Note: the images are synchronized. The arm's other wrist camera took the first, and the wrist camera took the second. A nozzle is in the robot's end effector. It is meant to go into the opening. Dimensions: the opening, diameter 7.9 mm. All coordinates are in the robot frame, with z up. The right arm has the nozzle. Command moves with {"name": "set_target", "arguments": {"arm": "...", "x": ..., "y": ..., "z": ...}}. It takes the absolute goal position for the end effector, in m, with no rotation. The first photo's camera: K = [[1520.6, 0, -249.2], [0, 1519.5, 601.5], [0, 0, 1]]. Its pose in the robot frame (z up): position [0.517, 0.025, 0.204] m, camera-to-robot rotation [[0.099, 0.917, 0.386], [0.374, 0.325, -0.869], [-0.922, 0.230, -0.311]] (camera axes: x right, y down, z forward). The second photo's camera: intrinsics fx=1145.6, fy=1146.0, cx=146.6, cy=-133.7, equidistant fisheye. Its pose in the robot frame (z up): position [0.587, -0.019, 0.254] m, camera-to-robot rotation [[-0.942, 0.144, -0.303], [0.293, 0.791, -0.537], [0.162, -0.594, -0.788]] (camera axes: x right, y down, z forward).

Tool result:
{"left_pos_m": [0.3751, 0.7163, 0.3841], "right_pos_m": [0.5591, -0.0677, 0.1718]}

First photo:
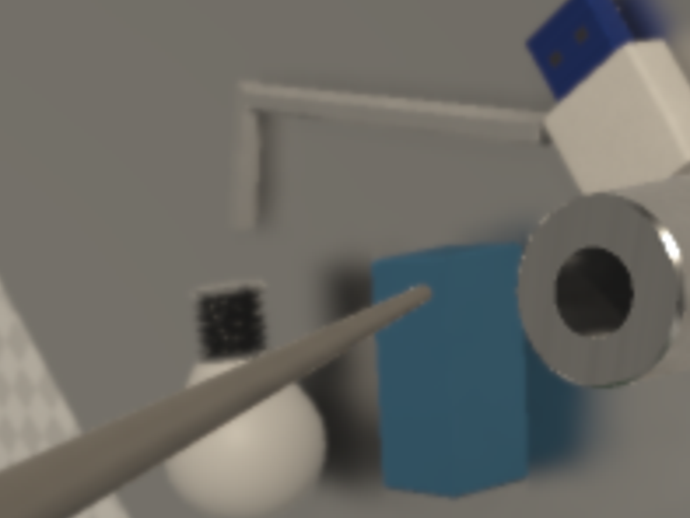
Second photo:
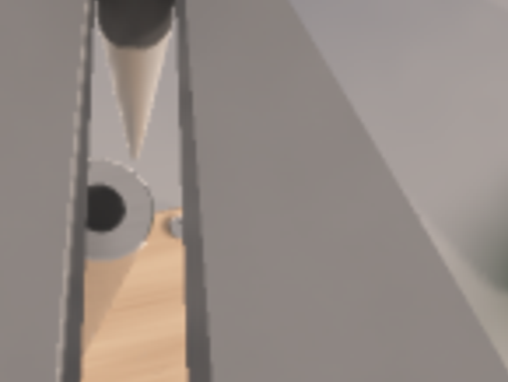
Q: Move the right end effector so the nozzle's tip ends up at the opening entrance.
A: {"name": "set_target", "arguments": {"arm": "right", "x": 0.5620, "y": -0.0668, "z": 0.1538}}
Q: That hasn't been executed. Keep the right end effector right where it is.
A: {"name": "set_target", "arguments": {"arm": "right", "x": 0.5591, "y": -0.0677, "z": 0.1718}}
